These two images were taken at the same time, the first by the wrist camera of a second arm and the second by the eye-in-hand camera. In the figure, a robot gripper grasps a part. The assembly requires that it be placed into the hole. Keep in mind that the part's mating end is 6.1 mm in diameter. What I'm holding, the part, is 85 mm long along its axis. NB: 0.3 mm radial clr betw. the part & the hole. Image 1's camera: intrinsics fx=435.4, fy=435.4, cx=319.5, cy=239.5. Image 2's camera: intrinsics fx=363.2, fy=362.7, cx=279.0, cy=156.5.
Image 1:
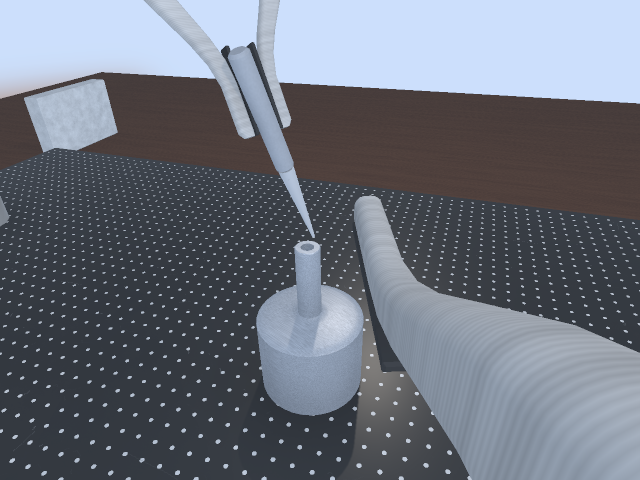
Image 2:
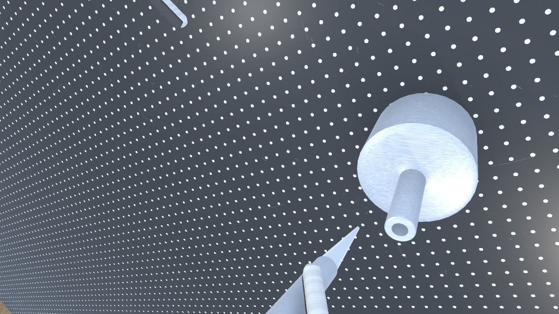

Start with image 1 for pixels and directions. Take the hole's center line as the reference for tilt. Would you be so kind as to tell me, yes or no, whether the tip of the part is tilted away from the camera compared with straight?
Yes

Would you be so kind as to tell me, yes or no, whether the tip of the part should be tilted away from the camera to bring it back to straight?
No

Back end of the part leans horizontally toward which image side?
Left

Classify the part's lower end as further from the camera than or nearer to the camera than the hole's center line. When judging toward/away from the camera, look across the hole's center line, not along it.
Nearer

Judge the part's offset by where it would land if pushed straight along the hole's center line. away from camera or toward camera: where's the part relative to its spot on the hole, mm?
toward camera, 16.6 mm

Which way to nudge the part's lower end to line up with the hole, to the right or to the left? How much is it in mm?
3.0 mm left

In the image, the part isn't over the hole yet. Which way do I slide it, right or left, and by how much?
Left, 3.0 mm
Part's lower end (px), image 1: [313, 236]
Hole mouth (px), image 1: [307, 247]
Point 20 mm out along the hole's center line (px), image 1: [306, 211]
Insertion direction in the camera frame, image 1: [0.02, 0.85, 0.52]
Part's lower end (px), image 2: [357, 228]
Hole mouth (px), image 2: [399, 229]
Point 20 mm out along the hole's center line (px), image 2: [391, 262]
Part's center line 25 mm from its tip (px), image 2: [340, 249]
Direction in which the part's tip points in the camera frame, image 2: [0.42, -0.10, 0.90]
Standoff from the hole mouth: 16.2 mm
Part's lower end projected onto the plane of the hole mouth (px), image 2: [367, 204]
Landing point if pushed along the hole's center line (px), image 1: [314, 266]
